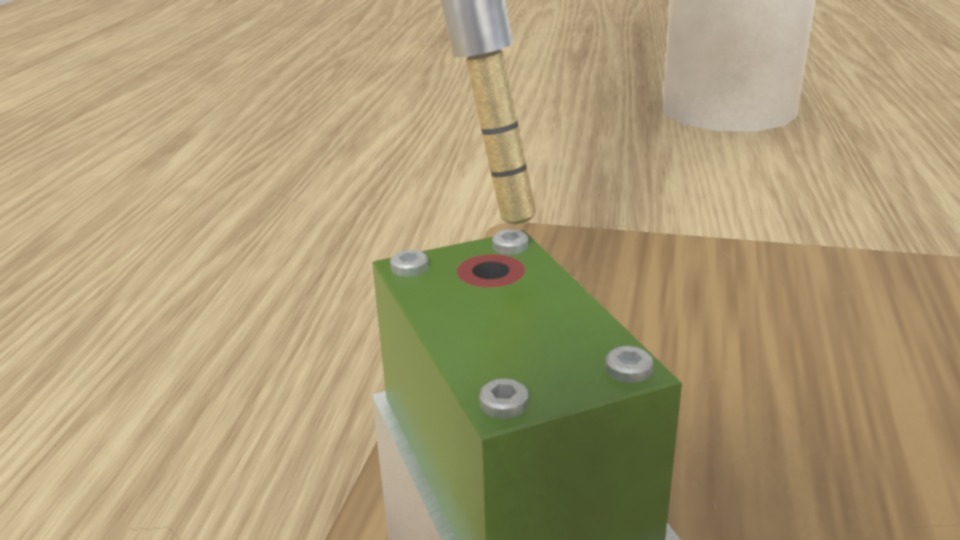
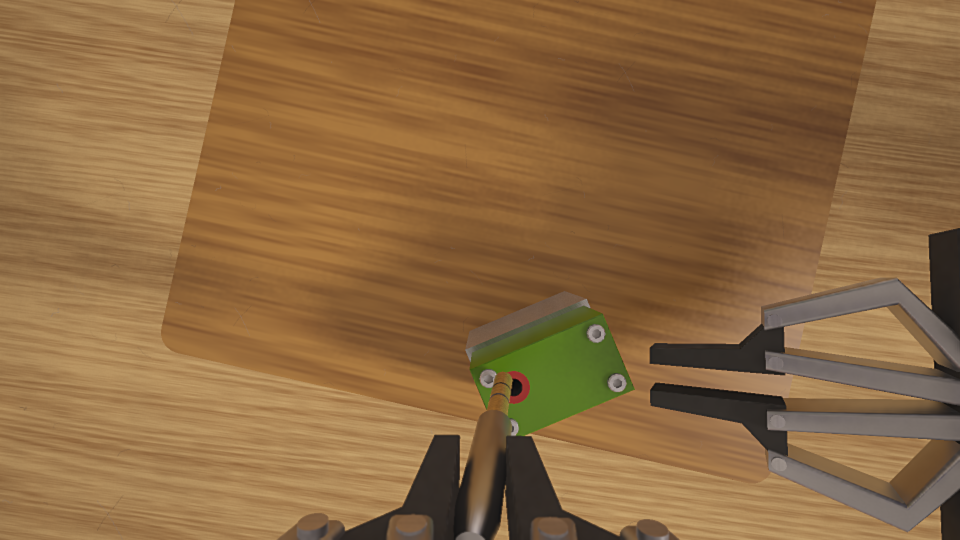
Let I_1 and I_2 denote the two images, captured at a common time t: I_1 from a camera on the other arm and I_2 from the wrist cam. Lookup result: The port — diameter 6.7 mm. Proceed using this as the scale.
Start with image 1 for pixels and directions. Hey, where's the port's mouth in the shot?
[490, 270]
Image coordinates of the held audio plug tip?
[519, 219]
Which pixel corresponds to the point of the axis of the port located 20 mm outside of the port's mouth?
[488, 164]
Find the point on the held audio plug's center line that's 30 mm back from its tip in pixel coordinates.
[483, 49]
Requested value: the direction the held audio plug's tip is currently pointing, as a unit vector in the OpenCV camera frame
[0.22, 0.91, 0.35]
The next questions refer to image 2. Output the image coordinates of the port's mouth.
[513, 387]
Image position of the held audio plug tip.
[503, 378]
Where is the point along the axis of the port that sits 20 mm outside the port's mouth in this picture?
[517, 404]
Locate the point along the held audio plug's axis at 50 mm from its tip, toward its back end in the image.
[485, 471]
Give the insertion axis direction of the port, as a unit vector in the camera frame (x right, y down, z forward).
[0.01, 0.00, 1.00]
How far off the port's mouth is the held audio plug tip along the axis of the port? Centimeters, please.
0.8 cm
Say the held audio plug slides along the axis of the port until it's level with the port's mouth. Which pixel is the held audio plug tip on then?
[502, 373]
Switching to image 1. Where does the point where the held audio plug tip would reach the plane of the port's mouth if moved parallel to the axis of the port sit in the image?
[519, 259]
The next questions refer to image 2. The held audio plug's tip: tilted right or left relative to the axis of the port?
Right
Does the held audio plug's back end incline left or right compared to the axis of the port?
Left
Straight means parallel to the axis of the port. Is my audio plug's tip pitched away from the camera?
No.
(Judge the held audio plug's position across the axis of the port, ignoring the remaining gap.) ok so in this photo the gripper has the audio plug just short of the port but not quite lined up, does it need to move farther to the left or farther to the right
farther to the right
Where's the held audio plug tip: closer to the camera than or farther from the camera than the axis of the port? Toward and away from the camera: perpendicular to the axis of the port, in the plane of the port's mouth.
Closer
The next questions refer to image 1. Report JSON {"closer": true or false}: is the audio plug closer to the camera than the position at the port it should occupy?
{"closer": false}
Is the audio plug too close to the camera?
No.
